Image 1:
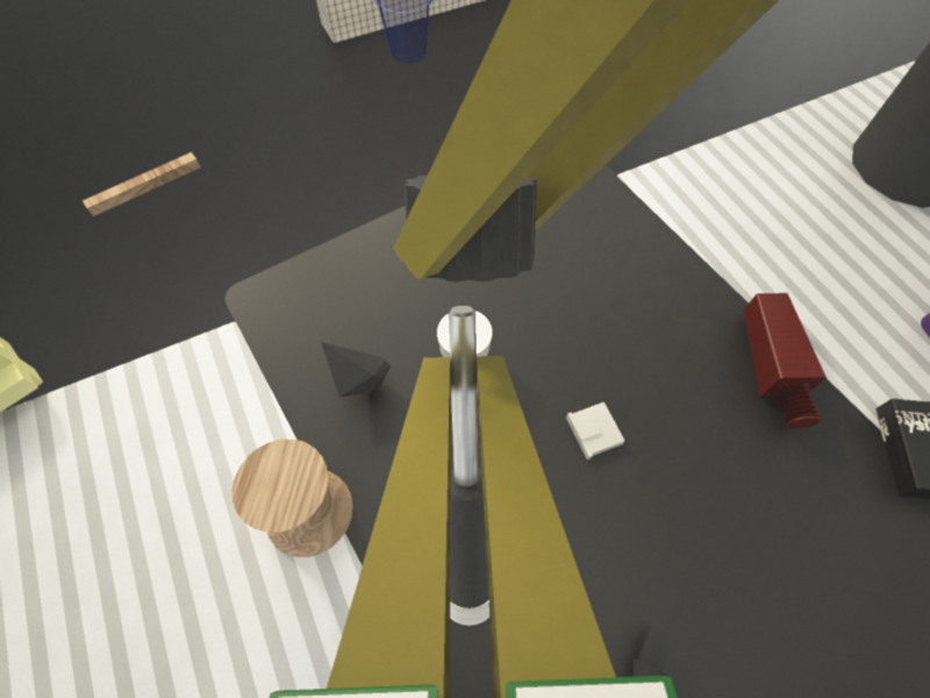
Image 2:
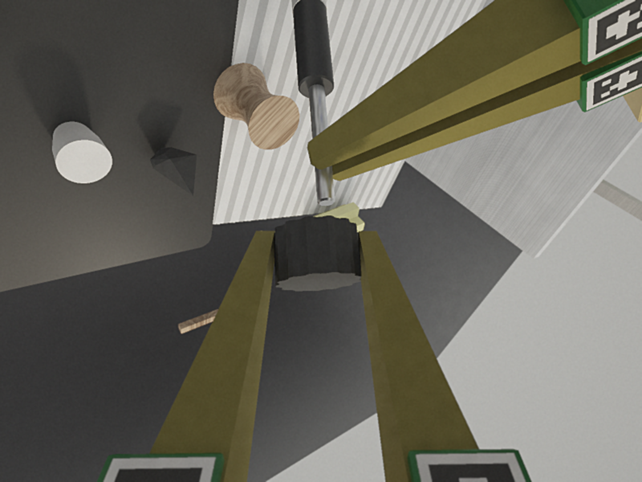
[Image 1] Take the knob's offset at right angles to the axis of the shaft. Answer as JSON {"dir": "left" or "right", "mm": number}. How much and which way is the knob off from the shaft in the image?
{"dir": "right", "mm": 2.2}
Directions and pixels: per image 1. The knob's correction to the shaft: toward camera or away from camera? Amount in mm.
Toward camera, 3.7 mm.
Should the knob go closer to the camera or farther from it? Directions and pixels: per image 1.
Closer
